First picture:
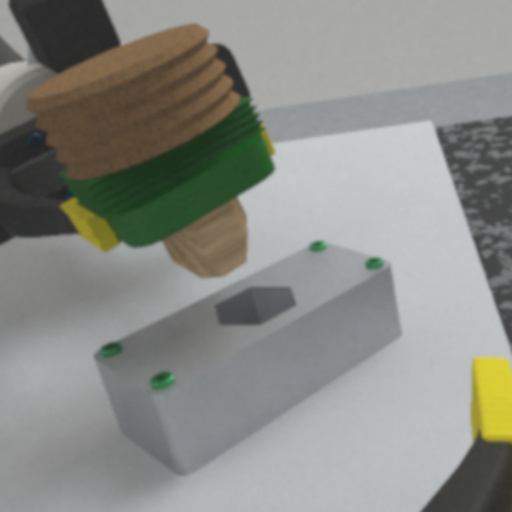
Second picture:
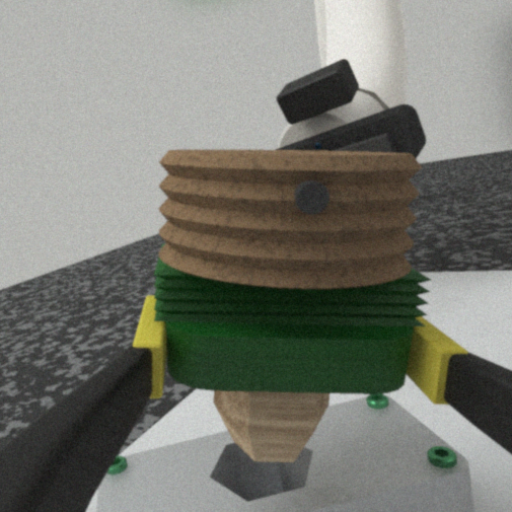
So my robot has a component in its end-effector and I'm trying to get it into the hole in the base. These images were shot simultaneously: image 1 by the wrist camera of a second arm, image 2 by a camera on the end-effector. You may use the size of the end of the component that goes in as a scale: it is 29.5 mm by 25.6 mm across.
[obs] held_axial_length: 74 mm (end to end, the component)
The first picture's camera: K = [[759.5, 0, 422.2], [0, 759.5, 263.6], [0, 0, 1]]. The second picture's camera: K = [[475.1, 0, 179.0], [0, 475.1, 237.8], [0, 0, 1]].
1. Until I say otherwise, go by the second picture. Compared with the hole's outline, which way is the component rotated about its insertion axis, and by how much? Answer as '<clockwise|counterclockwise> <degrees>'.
clockwise 8

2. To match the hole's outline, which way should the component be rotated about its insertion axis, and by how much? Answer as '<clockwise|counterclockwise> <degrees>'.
counterclockwise 8

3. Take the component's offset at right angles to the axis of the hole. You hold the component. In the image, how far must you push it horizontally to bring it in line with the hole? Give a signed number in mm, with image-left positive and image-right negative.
+3.0 mm

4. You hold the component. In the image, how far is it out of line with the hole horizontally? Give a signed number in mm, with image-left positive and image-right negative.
-3.0 mm

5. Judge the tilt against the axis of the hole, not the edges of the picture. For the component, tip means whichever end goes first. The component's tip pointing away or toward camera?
away

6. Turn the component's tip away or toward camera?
toward

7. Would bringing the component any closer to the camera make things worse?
Yes

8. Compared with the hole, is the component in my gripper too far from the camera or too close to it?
It's too close to the camera.

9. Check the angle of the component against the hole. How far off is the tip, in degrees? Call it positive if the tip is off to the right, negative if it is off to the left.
-12°

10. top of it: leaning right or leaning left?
right
